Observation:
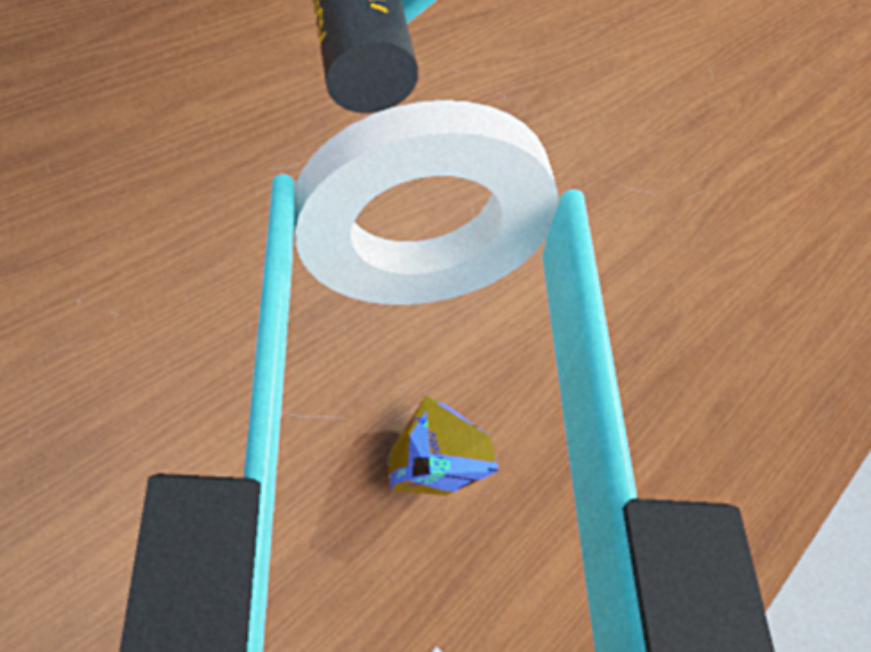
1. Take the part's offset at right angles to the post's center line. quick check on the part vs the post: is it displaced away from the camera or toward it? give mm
away from the camera, 1.6 mm
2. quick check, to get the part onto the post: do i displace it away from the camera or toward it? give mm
toward the camera, 1.6 mm
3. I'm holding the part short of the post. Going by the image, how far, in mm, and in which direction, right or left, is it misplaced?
3.8 mm, right
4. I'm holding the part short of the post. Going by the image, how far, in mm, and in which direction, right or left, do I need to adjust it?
3.8 mm, left
